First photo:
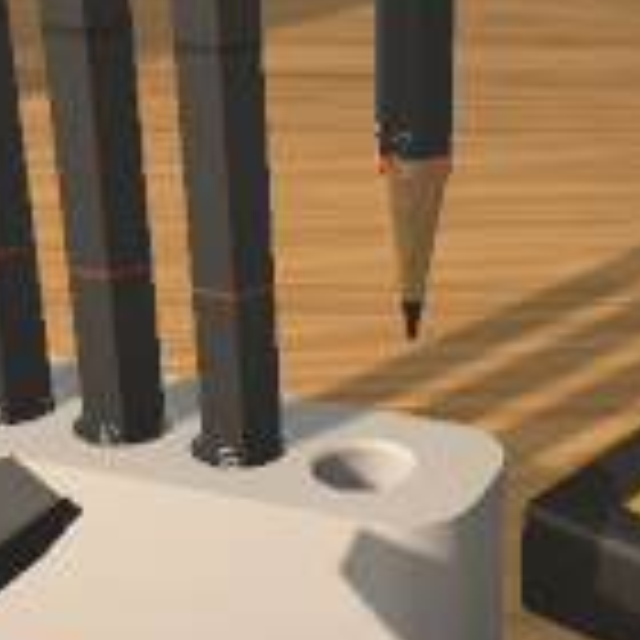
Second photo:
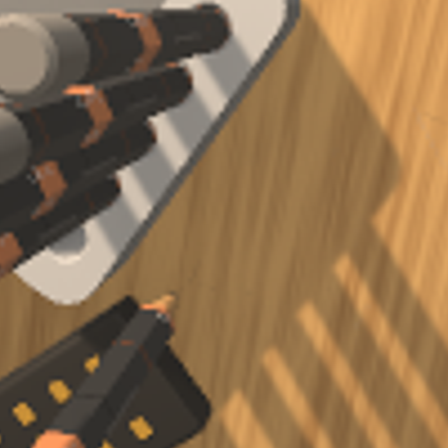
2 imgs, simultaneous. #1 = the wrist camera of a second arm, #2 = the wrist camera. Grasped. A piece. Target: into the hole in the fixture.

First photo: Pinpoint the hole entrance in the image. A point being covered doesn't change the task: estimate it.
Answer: (363, 465)
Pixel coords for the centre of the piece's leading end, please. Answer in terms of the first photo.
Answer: (412, 338)
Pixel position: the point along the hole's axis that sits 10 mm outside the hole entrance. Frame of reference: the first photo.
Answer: (361, 386)
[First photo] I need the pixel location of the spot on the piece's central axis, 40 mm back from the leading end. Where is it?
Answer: (414, 32)
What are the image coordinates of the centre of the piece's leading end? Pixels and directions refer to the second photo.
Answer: (175, 294)
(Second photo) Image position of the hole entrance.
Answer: (64, 237)
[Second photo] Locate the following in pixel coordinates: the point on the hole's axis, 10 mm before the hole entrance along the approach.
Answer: (50, 247)
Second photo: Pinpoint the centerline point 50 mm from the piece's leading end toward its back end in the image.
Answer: (122, 369)
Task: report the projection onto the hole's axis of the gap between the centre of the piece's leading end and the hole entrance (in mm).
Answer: 2.1 mm
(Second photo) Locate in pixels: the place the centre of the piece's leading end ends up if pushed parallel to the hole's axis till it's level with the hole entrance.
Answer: (177, 291)
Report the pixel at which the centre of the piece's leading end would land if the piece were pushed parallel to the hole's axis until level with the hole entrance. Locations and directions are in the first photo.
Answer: (412, 353)
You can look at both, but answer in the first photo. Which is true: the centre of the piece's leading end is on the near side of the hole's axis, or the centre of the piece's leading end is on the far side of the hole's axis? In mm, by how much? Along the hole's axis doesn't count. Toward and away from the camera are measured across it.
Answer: Far side, 28.6 mm
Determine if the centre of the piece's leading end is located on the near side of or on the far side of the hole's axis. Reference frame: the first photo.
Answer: Far side
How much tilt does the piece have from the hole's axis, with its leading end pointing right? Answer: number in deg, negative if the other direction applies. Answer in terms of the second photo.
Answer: -1
